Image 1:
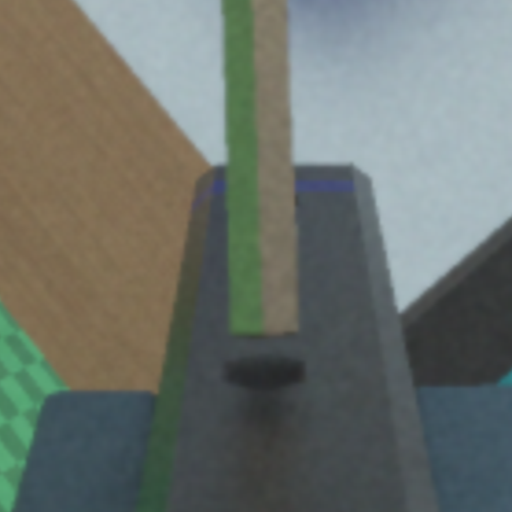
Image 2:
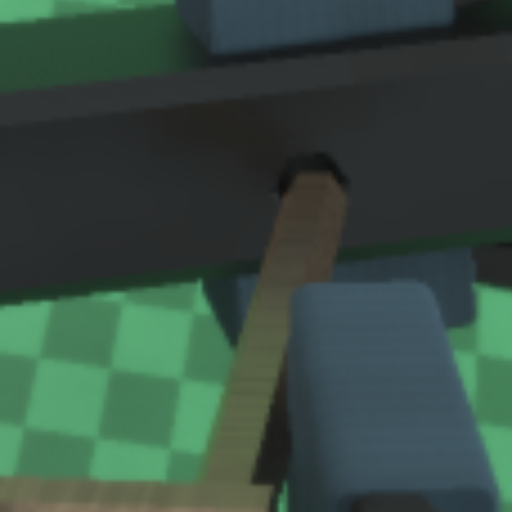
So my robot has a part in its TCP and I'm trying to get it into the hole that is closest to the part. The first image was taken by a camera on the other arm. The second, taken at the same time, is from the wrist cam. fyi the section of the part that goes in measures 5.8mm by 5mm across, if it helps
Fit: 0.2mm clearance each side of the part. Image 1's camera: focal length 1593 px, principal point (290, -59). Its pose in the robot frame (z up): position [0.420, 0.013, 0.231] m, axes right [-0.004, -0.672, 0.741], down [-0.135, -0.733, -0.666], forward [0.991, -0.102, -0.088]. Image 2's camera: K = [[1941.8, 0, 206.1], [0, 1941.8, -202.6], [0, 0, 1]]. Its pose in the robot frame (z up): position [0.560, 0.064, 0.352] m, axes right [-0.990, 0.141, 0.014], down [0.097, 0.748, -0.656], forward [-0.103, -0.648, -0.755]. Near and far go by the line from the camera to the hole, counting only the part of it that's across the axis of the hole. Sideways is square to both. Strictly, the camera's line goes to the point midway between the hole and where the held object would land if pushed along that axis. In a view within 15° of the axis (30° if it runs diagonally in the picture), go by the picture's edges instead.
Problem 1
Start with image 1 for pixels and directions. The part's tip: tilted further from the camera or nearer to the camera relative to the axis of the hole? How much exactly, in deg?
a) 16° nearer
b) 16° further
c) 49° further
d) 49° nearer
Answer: a

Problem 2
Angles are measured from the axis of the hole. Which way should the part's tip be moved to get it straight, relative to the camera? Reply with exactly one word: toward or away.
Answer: away

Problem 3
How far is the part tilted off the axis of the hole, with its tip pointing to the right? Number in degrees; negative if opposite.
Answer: 1
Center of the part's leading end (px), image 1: (265, 334)
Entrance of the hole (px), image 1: (264, 371)
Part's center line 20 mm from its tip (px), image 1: (257, 71)
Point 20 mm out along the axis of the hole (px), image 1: (261, 115)
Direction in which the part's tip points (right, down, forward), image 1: [0.03, 0.99, -0.14]
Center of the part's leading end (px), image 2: (316, 198)
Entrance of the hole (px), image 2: (310, 188)
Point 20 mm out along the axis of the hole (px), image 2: (352, 268)
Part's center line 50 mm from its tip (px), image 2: (237, 486)
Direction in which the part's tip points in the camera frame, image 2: [0.16, -0.17, 0.97]
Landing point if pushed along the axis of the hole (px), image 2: (310, 187)
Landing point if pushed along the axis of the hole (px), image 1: (265, 371)
